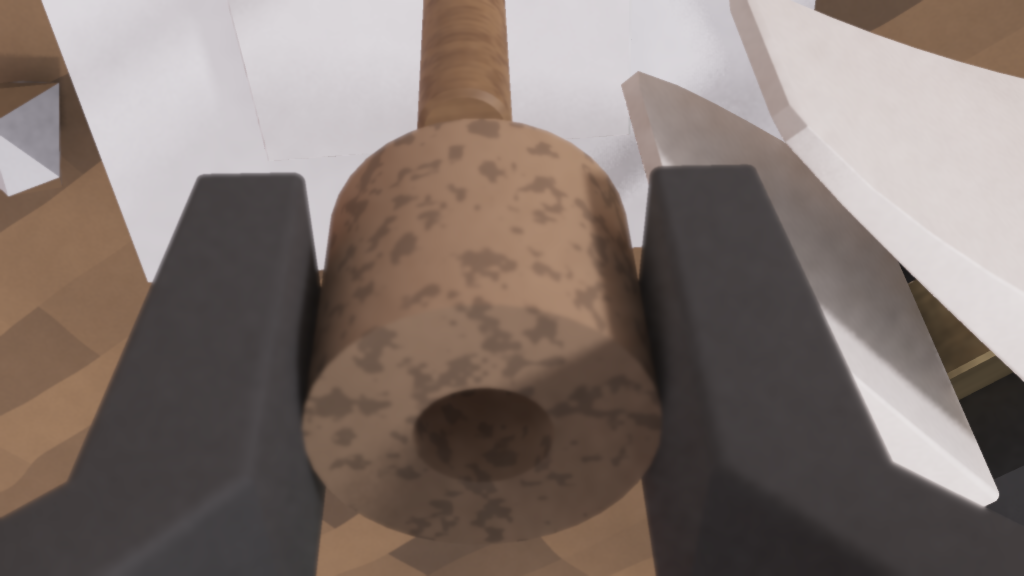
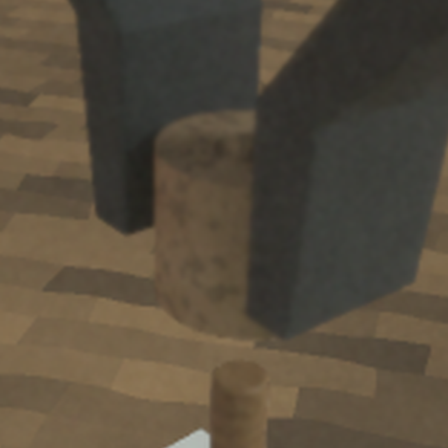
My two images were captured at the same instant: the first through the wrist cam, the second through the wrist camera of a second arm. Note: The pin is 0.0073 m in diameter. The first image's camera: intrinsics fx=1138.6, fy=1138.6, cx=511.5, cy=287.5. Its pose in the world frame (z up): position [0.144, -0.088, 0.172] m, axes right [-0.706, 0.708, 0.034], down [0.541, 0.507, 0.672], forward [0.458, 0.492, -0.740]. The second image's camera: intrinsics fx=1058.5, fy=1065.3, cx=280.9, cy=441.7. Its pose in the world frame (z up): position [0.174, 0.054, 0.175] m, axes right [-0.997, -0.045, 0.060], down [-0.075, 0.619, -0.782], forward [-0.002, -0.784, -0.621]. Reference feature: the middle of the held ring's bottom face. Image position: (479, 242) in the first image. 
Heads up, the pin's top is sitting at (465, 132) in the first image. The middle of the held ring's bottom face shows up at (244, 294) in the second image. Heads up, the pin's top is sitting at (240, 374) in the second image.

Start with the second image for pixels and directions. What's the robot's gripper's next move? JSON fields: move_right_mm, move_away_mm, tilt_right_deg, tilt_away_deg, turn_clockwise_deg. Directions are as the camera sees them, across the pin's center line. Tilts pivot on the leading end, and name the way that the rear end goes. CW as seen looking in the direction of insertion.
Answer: {"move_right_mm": 0.0, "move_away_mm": 1.2, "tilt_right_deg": -1, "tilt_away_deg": 0, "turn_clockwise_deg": 0}
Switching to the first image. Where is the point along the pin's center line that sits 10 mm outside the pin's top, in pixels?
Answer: (465, 214)
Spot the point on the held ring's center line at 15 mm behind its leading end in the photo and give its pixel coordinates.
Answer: (482, 403)
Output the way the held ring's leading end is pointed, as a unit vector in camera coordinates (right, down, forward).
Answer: [-0.04, -0.66, 0.75]
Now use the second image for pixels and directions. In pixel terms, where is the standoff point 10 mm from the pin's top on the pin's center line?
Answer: (243, 304)
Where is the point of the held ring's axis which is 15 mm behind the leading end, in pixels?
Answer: (250, 171)
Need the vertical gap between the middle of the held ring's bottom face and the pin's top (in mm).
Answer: 12.1 mm
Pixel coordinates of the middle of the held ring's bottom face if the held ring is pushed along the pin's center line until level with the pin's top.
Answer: (240, 380)
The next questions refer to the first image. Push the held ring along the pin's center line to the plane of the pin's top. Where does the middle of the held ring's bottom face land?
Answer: (477, 140)
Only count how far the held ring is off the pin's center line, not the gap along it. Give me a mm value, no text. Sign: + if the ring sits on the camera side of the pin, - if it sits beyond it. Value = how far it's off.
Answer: -0.8
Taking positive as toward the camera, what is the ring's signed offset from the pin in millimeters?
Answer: -0.8 mm
